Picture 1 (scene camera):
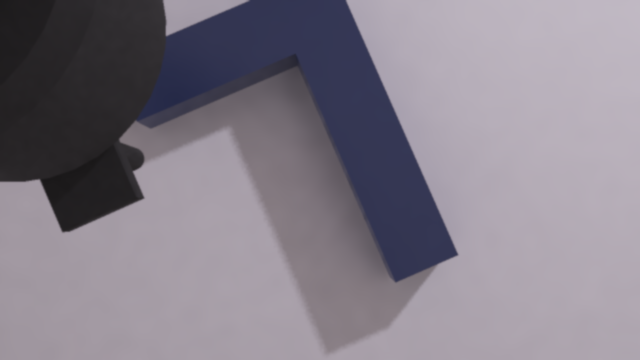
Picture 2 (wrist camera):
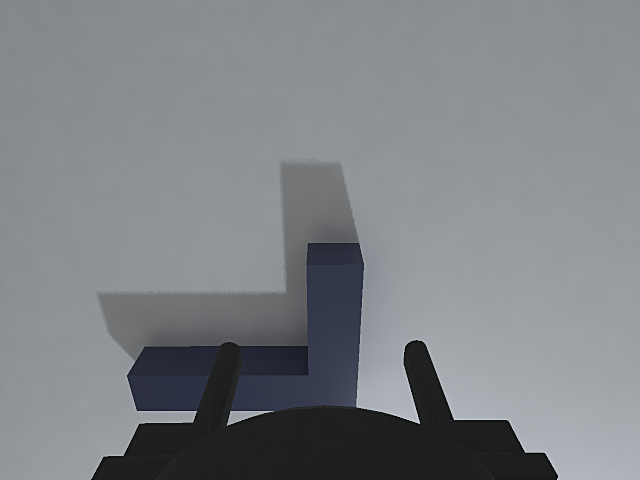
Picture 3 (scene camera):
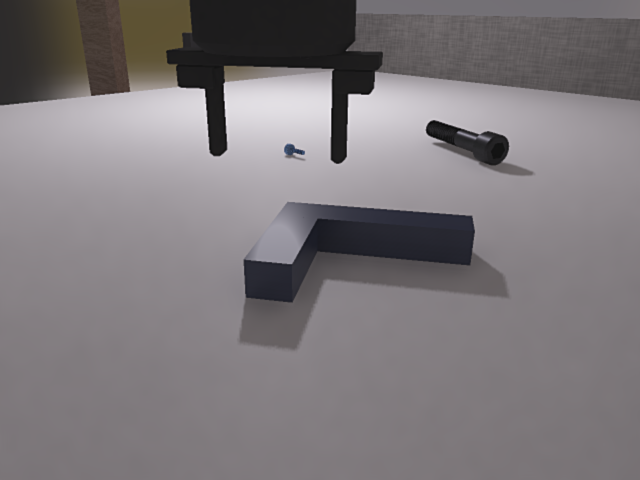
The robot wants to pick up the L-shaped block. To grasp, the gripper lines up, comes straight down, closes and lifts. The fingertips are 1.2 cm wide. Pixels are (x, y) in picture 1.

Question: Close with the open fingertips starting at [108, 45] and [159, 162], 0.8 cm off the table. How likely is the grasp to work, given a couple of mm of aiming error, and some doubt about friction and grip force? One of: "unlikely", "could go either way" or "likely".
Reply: could go either way
